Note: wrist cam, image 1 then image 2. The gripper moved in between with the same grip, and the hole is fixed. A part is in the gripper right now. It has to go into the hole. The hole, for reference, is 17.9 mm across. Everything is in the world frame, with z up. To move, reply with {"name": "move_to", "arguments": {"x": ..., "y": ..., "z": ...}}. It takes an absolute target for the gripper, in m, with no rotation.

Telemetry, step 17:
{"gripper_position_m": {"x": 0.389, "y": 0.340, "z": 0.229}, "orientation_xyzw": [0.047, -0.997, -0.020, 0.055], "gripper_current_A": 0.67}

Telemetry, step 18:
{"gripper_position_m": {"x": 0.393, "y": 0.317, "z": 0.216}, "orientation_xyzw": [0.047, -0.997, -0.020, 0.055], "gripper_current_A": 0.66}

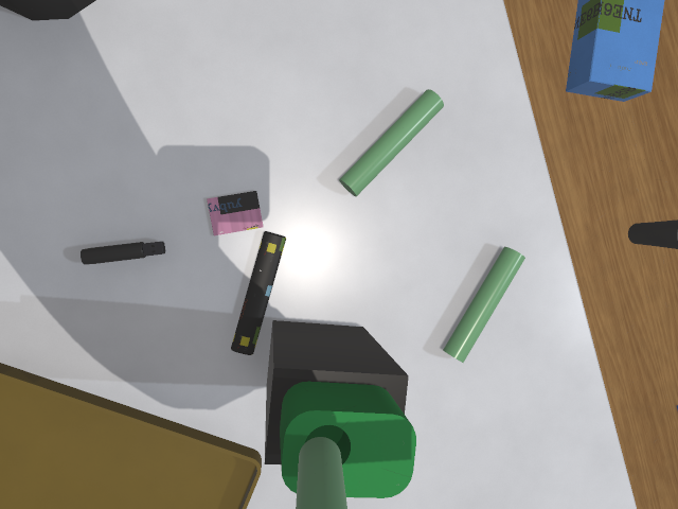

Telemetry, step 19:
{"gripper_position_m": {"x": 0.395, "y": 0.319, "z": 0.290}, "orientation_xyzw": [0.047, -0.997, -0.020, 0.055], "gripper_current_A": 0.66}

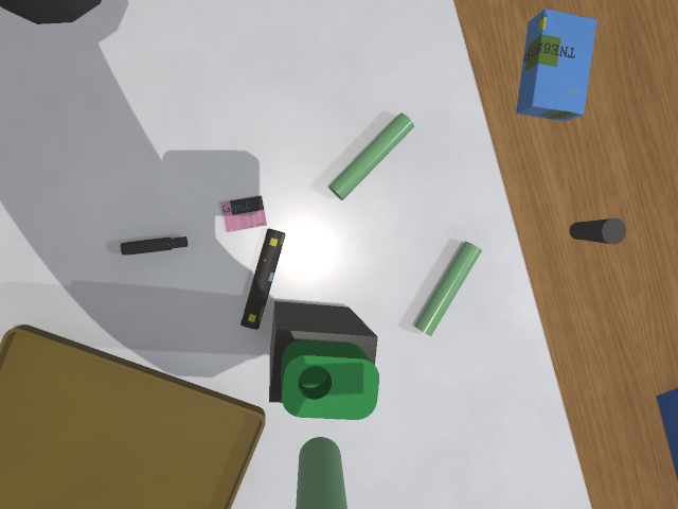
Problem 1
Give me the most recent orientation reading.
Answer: [0.047, -0.997, -0.020, 0.055]

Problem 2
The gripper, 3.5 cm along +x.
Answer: {"name": "move_to", "arguments": {"x": 0.430, "y": 0.319, "z": 0.290}}
